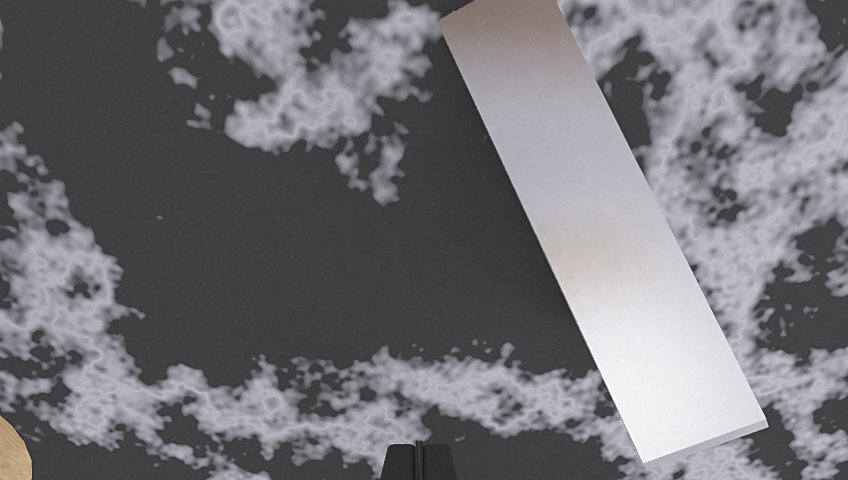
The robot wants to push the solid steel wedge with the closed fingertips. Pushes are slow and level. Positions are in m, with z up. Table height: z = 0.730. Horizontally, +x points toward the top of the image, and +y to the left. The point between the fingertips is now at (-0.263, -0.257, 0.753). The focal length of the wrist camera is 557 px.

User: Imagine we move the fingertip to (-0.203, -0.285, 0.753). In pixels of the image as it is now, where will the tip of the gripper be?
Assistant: (558, 233)

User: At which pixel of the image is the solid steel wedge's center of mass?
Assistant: (597, 241)

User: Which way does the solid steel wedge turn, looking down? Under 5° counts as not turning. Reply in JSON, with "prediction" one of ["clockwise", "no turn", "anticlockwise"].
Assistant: {"prediction": "clockwise"}
